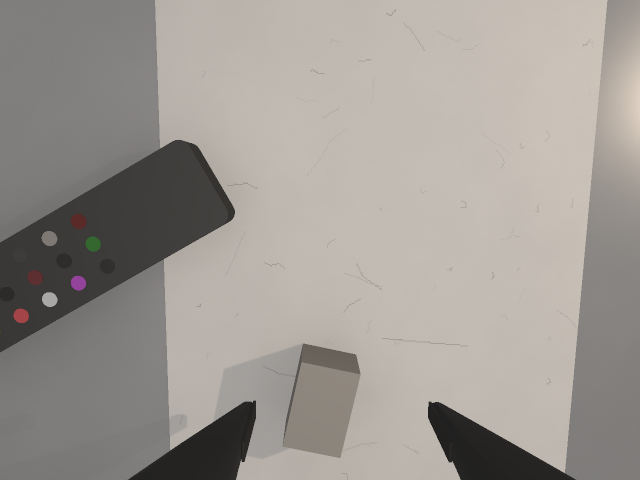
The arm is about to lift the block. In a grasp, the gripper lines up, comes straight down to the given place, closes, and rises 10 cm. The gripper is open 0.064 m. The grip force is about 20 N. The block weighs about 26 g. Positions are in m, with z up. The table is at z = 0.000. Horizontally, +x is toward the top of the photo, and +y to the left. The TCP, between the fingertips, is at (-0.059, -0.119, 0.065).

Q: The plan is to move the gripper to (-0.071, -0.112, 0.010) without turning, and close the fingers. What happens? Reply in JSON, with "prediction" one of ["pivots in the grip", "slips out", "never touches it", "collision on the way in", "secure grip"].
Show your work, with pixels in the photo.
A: Open fingertips: (256, 375) and (385, 375)
Their height above the table: 0.010 m
Way in: clear.
The fingers overlap it by 0.014 m from their tips.
Width at the pads: 0.029 m
Once gripped, the pads press on it about 10° from head-on.
Weight: about 26 g
Center of mass: (320, 398), 0.011 m horizontally from the middle of where it's gripped
The pads can hold that.
Answer: {"prediction": "secure grip"}
